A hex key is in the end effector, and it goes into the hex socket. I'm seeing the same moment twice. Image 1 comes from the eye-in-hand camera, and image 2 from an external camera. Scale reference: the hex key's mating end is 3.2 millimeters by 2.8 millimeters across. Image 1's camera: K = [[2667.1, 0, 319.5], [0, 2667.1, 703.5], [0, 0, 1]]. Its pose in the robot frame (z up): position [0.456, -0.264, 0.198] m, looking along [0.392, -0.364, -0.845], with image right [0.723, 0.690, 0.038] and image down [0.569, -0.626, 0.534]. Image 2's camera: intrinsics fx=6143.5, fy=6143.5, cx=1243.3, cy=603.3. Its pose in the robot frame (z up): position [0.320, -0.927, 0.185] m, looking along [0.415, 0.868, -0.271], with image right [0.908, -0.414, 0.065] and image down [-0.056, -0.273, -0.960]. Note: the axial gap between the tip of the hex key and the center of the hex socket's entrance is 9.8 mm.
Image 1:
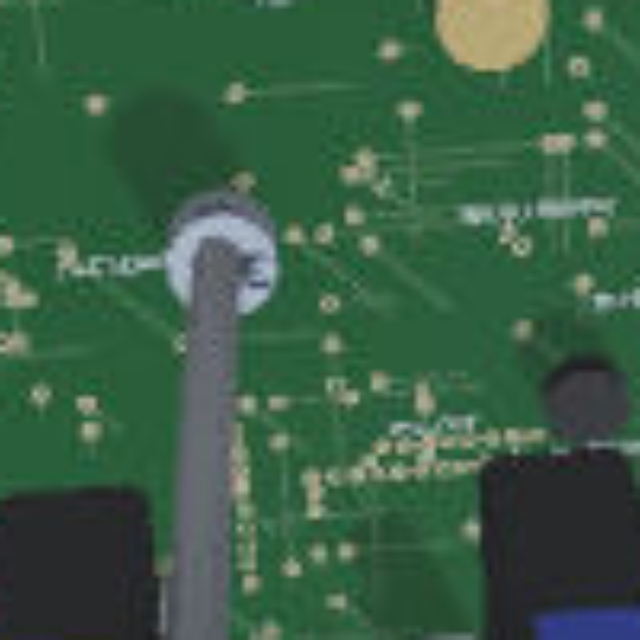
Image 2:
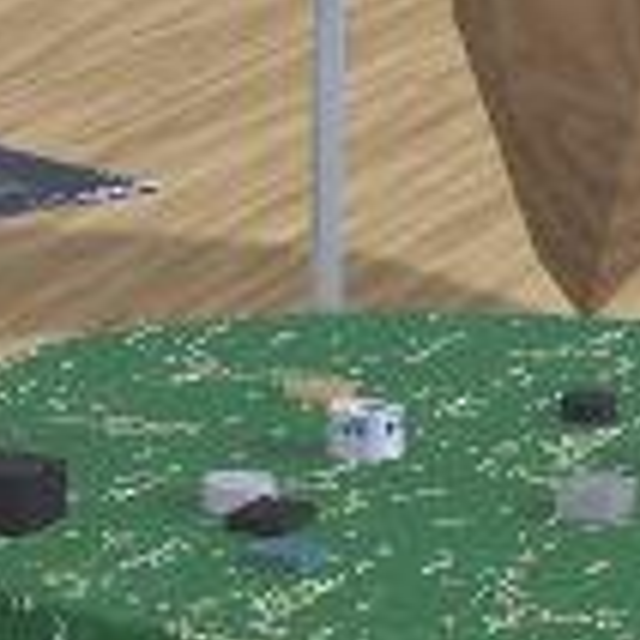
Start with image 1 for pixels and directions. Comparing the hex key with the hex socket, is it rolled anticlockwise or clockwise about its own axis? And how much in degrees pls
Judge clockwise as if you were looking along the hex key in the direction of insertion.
Hard to tell from this view: probably between 17° clockwise and 18° anticlockwise. I'd look again from closer, or from another side.
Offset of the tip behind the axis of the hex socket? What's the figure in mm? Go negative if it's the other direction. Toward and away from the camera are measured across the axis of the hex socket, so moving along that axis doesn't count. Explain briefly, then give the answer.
Image 1: tip at x=216, y=255, hex socket at x=222, y=267
Image 2: tip at x=324, y=310, hex socket at x=365, y=407
Let g be the gap along the axis, d the offset away from image 1's camera, and s the offset to the right in image 1
s ≈ -0.4 mm
In image 1 it looks -0.8 mm out along the axis: 0.39 g + 0.92 d = -0.8
In image 2 it looks 10.1 mm out along the axis: 0.97 g - 0.12 d + 0.21 s = 10.1
Solving: g = 9.9 mm, d = -5.1 mm
Answer: -5.1
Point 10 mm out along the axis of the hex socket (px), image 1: x=223, y=325
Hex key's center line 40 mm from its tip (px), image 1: x=200, y=549
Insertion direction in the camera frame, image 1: [-0.04, -0.53, 0.84]
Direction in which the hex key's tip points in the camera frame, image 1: [-0.01, -0.54, 0.84]
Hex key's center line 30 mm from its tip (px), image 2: x=328, y=32
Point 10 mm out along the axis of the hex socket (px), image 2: x=367, y=315
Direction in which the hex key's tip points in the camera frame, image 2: [-0.06, 0.95, 0.30]
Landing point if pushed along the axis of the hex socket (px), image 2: x=322, y=401
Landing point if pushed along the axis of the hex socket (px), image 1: x=215, y=200
